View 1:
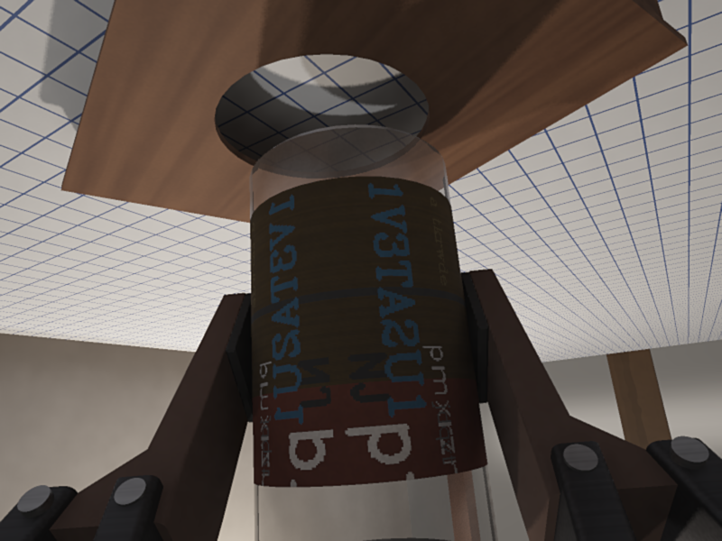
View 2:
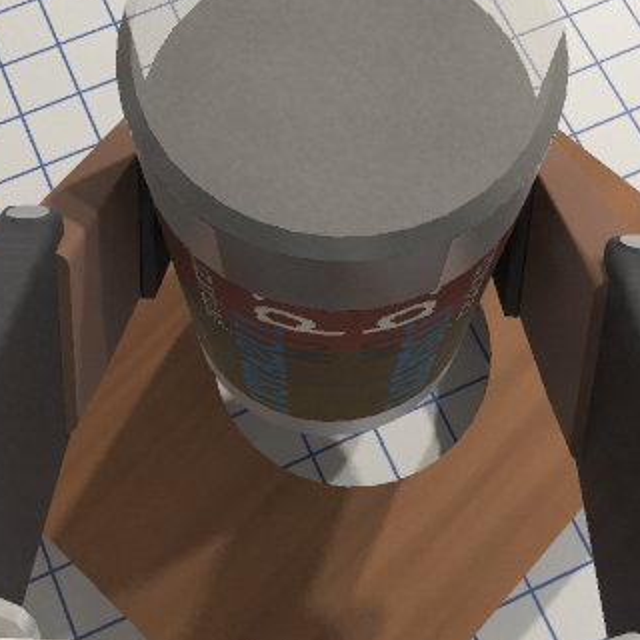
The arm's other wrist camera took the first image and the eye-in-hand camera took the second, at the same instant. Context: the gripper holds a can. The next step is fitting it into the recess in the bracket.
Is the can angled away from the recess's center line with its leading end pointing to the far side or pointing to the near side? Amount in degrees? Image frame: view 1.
0°

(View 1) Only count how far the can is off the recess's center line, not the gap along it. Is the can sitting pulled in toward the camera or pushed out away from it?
Pushed out away from the camera, 4 mm.

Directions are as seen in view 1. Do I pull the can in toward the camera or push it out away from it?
Pull it in toward the camera, 4 mm.
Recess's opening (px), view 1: (324, 128)
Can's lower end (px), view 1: (347, 175)
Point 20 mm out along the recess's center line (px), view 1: (328, 196)
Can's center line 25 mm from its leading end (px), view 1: (354, 263)
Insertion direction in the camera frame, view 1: [-0.08, -0.95, 0.29]
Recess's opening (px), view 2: (352, 347)
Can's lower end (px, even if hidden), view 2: (329, 306)
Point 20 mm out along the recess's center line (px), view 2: (356, 316)
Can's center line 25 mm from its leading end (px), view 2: (331, 259)
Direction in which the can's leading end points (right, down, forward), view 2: [0.00, 0.33, 0.94]
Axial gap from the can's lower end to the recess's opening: 12 mm
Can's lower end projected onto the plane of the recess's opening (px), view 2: (328, 326)
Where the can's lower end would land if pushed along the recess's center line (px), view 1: (344, 135)
